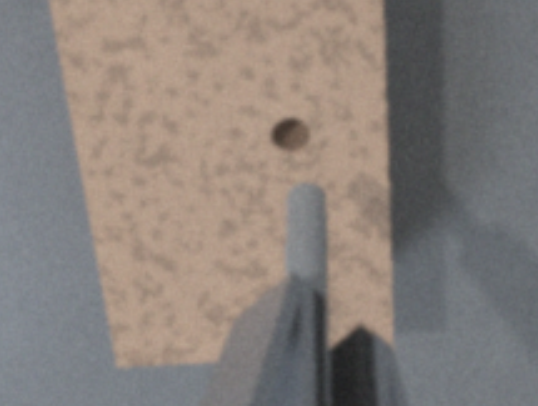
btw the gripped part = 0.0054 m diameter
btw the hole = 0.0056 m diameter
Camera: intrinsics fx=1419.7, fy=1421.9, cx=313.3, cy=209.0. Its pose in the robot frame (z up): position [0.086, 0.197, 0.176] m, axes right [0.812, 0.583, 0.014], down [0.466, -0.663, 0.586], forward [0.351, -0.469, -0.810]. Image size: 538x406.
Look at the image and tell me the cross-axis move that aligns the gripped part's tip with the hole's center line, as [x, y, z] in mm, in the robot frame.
[-1.0, -2.2, 0.0]
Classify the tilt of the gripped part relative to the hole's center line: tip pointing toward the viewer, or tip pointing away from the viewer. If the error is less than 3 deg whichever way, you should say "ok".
ok
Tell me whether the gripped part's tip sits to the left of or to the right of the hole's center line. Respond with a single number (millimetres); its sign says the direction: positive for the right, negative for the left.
2.1
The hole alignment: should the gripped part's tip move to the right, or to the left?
left
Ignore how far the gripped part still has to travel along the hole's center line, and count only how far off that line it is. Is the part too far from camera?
No
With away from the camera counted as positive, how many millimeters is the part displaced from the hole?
-1.2 mm
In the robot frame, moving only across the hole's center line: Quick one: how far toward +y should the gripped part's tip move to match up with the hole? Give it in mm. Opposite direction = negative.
-2.2
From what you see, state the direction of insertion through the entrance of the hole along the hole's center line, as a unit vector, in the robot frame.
[0.00, 0.00, -1.00]
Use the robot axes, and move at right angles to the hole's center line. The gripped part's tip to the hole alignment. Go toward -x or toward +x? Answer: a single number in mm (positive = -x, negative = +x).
1.0
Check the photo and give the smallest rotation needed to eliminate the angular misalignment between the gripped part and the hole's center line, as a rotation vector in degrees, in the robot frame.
[0, 1, 0]
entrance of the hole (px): (291, 135)
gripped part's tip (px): (307, 199)
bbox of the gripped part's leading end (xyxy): [287, 182, 326, 215]
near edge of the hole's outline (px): (291, 118)
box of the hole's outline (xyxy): [272, 118, 310, 151]
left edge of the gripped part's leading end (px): (287, 199)
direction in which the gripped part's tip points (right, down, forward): [0.00, -0.57, 0.82]
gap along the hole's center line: 17.7 mm
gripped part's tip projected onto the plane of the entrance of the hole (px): (305, 127)
